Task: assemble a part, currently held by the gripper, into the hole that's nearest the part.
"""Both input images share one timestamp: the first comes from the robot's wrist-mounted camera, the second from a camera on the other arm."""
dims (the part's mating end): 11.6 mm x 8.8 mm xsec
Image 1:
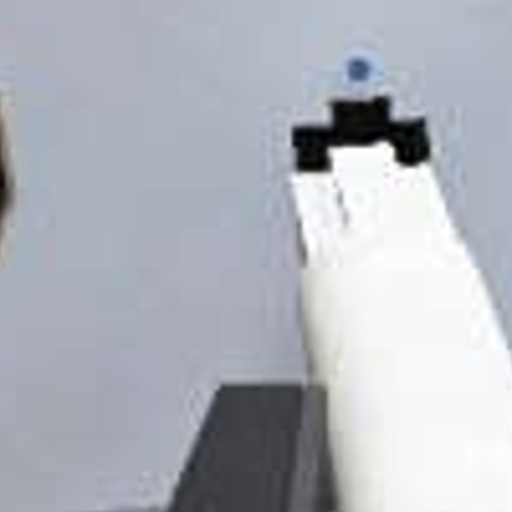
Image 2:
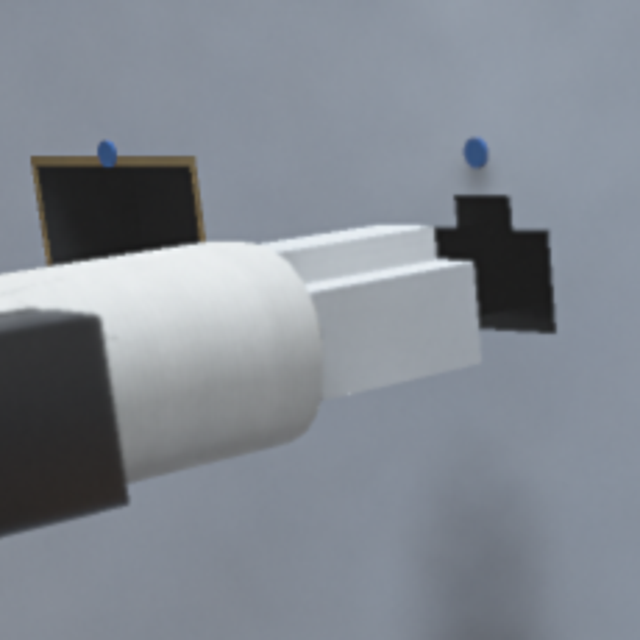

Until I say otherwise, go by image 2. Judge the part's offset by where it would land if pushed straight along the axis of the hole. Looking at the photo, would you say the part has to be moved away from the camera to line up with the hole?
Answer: No

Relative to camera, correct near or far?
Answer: Near

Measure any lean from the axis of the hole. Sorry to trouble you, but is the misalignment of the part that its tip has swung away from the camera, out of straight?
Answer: Yes
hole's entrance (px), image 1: (361, 157)
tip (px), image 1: (361, 203)
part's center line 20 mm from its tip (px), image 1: (396, 328)
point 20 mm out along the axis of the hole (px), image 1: (388, 272)
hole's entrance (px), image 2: (488, 279)
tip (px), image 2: (416, 309)
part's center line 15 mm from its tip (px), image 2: (250, 342)
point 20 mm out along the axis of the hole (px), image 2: (269, 322)
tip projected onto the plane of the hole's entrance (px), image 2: (482, 295)
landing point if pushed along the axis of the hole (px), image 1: (354, 169)
